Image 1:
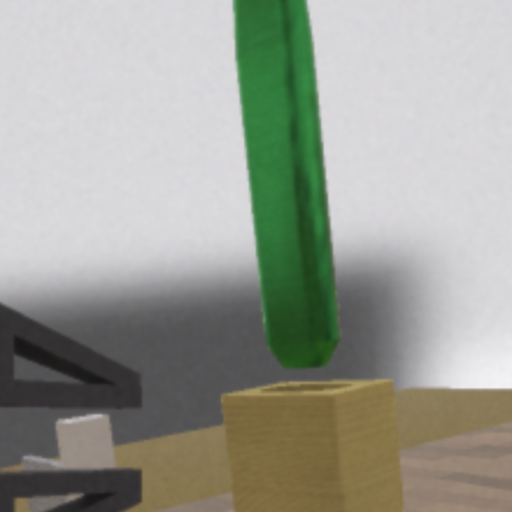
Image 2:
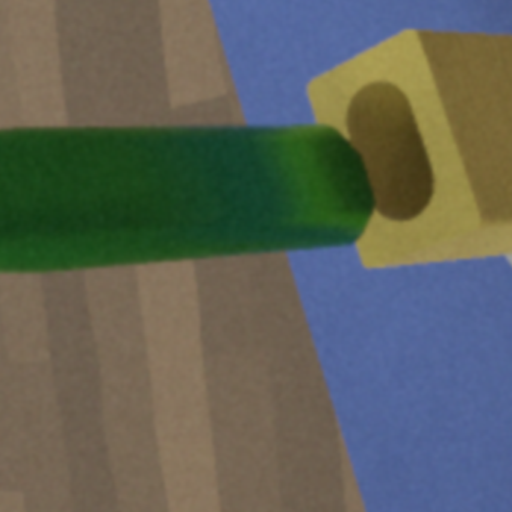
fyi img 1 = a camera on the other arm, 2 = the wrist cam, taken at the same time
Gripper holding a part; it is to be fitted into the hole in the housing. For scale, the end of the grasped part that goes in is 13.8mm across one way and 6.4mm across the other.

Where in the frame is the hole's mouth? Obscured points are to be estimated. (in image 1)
(305, 387)
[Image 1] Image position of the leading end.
(305, 367)
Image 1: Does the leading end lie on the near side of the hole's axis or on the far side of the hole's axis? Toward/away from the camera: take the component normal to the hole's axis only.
far side
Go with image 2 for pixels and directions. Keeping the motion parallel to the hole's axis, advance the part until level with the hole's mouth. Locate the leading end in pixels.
(371, 183)
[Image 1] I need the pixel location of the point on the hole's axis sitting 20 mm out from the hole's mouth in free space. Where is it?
(292, 255)
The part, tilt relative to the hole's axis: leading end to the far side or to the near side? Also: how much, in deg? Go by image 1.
0°
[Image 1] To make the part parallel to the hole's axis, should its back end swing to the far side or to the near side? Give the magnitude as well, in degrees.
0°
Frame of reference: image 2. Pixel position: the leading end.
(355, 184)
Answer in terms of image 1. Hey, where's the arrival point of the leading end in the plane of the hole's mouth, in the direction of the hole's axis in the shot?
(307, 385)
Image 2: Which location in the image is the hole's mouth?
(388, 150)
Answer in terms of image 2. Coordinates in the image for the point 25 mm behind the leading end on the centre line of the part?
(199, 191)
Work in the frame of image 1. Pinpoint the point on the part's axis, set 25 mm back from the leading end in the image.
(289, 205)
